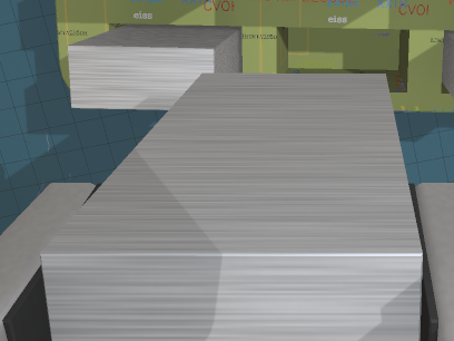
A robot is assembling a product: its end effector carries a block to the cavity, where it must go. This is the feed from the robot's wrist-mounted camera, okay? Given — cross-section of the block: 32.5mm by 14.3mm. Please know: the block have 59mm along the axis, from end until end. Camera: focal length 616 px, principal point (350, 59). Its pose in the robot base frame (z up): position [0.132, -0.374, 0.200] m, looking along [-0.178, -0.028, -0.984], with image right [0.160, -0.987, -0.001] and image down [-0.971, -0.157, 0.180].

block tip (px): (294, 111)
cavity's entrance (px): (342, 60)
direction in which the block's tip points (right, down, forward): [0.00, -0.24, 0.97]
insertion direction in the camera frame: [0.00, -0.18, 0.98]

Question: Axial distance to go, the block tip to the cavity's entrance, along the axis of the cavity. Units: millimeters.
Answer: Hard to tell from nearly end-on: probably 52 to 70 mm. A look from the side would help.
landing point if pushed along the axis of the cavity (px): (313, 57)

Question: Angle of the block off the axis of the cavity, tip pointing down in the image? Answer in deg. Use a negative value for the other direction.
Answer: -3

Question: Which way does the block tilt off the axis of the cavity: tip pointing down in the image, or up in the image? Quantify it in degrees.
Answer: up, 3 degrees

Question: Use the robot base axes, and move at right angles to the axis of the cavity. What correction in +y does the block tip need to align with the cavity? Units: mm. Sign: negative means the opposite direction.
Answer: -7.8

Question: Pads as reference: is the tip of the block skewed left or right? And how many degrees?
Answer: 0 degrees

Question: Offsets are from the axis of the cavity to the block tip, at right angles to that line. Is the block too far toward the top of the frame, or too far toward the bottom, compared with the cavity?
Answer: Too far toward the top

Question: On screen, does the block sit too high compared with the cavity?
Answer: Yes

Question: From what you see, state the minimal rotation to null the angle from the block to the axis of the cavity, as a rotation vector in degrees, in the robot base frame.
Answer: [0, 3, 0]

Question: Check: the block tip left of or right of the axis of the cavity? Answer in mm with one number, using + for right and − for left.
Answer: -7.8

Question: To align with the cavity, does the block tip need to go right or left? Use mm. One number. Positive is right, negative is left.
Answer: 7.8
